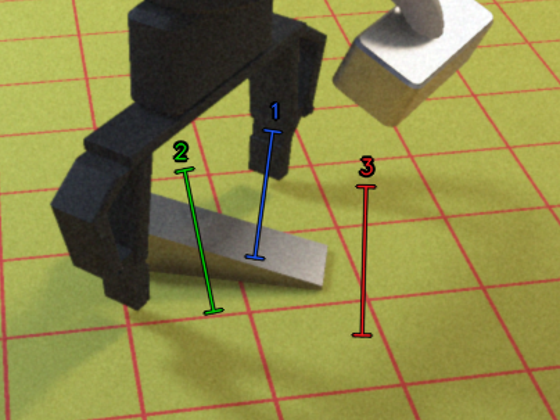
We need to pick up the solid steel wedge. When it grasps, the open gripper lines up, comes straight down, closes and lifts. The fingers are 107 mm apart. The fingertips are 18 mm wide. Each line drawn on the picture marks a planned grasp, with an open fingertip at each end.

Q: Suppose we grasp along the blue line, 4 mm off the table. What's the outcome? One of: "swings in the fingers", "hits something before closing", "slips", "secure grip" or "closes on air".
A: hits something before closing
